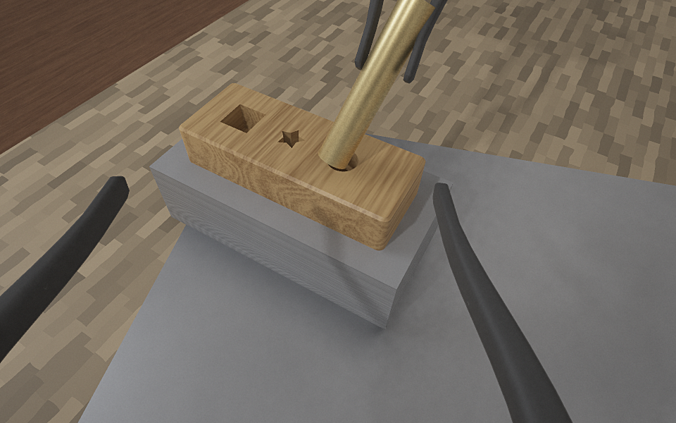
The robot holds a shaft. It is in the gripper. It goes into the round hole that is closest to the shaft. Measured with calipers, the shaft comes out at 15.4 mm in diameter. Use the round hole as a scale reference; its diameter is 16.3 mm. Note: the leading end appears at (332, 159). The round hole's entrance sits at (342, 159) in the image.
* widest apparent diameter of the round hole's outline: 32 px
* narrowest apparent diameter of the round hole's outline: 23 px
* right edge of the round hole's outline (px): (358, 160)
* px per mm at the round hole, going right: 2.0
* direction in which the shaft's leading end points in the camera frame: [-0.46, 0.78, 0.44]
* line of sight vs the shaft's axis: 70°
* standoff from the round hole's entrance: 5.9 mm
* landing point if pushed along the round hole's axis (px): (331, 168)

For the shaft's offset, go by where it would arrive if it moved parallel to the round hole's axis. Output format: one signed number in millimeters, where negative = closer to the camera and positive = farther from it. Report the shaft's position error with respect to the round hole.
-6.3

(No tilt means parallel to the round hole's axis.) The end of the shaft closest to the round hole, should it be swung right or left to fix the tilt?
It should be swung right.

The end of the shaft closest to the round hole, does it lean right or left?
It leans left.

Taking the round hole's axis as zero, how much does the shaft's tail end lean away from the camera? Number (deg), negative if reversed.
23

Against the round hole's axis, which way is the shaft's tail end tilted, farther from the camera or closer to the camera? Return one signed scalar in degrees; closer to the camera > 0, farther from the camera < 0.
-23
